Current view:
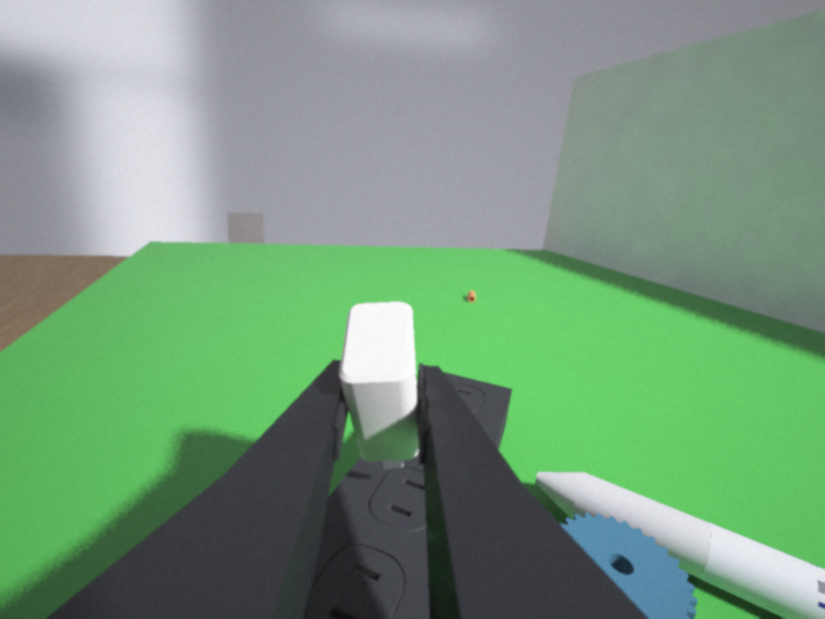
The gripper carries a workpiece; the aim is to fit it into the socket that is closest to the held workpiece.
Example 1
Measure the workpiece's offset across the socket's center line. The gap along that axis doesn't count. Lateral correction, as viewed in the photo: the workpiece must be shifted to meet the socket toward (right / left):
Right
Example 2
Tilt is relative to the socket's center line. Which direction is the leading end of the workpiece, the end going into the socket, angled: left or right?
right
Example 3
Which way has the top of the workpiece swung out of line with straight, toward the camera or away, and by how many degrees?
Toward the camera, 23°
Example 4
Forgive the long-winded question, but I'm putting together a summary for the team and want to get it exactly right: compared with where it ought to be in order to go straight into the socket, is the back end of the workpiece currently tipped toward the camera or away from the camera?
Toward
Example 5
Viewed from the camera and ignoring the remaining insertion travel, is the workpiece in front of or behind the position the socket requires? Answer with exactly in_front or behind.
behind
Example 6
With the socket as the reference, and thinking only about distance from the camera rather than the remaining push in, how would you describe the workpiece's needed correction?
Closer to the camera
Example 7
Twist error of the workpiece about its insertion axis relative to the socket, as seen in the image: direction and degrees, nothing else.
counterclockwise 23°
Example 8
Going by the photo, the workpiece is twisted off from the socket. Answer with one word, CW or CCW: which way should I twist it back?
CW
